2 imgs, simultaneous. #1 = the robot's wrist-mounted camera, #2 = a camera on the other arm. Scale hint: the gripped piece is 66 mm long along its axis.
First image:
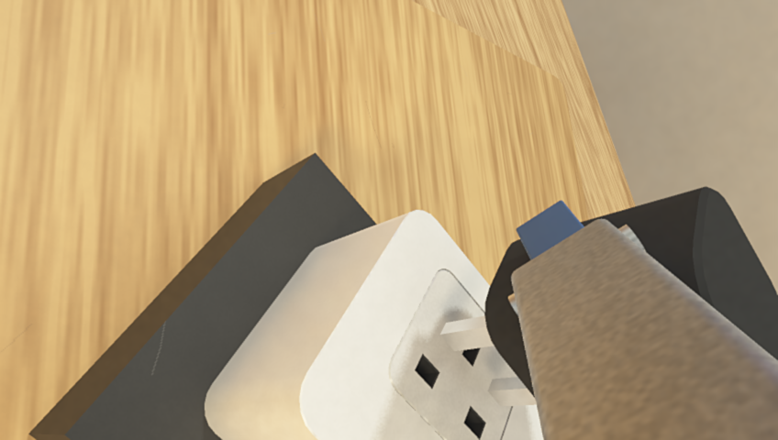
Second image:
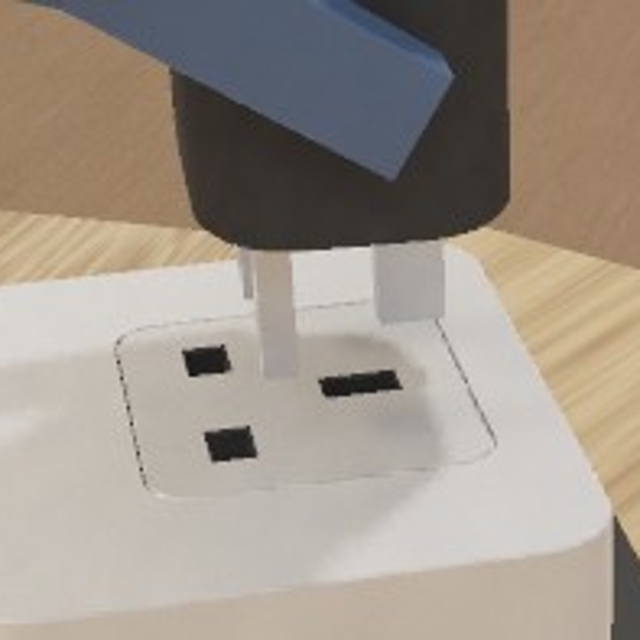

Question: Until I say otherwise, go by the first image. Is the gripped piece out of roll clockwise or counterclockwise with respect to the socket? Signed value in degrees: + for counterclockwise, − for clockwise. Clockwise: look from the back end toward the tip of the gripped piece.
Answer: -2

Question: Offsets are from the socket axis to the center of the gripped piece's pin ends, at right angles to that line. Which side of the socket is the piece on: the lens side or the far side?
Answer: the far side

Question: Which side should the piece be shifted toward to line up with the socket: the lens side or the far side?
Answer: the lens side
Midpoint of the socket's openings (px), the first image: (463, 368)
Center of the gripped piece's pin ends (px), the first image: (484, 338)
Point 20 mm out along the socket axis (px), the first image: (524, 363)
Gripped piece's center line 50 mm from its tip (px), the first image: (668, 311)
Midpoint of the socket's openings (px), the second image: (297, 391)
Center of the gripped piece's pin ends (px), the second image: (347, 321)
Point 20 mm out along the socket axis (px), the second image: (284, 232)
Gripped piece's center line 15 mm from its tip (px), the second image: (341, 201)
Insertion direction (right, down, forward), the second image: [0.01, 0.79, 0.61]
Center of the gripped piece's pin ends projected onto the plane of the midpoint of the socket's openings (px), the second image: (351, 372)
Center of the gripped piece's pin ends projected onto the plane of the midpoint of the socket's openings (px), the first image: (465, 341)
